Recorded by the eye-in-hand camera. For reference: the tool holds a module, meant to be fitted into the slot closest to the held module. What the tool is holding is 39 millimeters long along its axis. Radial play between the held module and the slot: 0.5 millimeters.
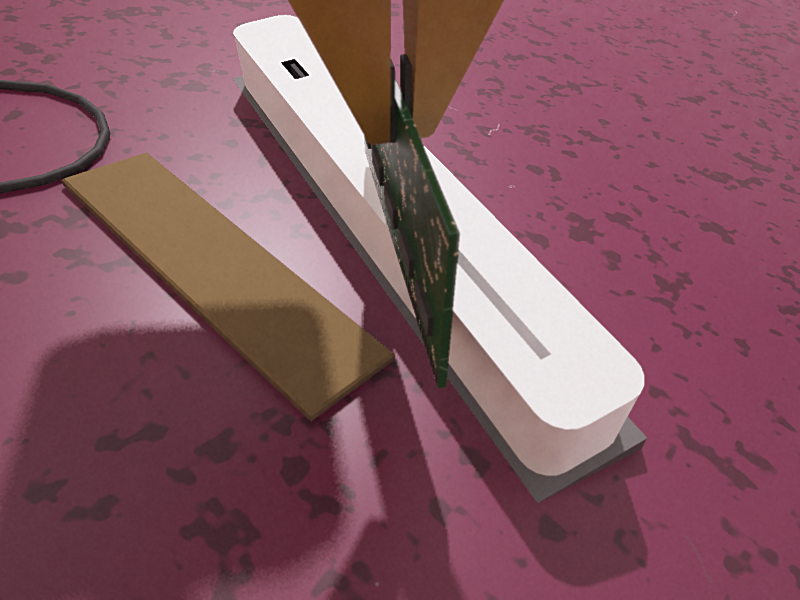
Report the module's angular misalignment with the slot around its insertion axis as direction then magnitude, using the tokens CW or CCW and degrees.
CW 16

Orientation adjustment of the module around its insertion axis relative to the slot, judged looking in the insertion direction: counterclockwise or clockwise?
counterclockwise

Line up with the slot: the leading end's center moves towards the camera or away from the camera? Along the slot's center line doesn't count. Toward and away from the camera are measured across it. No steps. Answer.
Away

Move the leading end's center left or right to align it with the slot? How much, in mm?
Right, 10.4 mm

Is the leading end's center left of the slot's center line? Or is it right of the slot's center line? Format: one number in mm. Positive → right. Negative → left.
-10.4
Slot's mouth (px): (445, 241)
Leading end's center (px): (398, 249)
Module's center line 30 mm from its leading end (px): (396, 133)
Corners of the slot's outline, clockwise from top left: (367, 158), (376, 155), (550, 352), (539, 358)
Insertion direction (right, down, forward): [0.01, 0.65, 0.76]
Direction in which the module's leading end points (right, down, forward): [0.01, 0.65, 0.76]
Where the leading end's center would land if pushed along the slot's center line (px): (398, 256)
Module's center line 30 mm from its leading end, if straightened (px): (395, 132)
